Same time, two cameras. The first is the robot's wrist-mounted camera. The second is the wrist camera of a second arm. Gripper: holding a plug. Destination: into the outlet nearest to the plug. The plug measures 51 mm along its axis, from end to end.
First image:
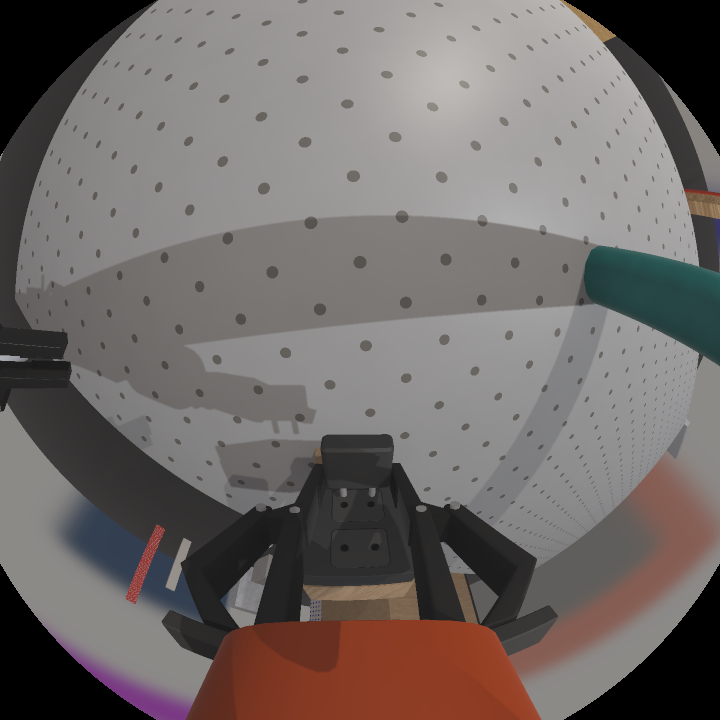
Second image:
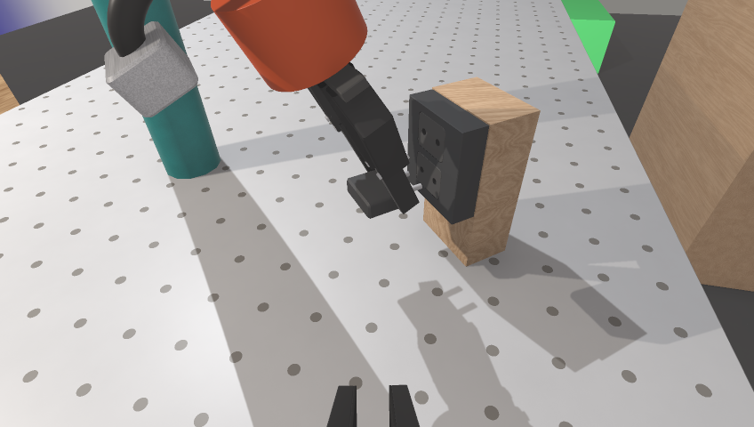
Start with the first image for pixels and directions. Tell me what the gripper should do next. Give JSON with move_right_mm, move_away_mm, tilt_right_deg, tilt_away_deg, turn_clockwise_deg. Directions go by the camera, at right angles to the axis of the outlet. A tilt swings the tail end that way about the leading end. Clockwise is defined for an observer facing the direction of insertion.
{"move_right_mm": 0.0, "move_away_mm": 0.0, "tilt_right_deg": 1, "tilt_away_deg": 0, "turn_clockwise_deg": -2}
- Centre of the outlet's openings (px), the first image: (357, 504)
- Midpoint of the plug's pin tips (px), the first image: (357, 495)
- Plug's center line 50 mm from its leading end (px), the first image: (357, 442)
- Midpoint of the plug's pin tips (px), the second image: (414, 179)
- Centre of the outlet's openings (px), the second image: (427, 175)
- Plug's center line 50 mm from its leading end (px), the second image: (358, 198)
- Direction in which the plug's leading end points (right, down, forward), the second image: [0.88, -0.31, 0.35]
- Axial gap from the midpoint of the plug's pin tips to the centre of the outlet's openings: 12.2 mm
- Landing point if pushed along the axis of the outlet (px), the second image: (427, 175)
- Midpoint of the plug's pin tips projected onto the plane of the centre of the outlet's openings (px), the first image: (357, 504)
